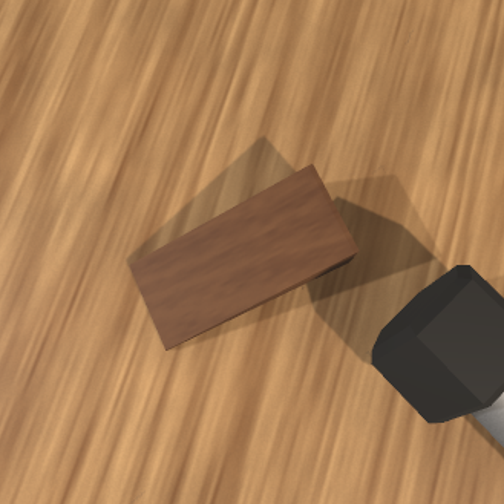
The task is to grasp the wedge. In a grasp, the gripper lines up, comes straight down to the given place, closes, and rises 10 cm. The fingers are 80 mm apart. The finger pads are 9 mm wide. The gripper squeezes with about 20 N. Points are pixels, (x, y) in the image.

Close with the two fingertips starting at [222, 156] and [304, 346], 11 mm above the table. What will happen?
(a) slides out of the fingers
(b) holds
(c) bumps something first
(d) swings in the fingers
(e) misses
b
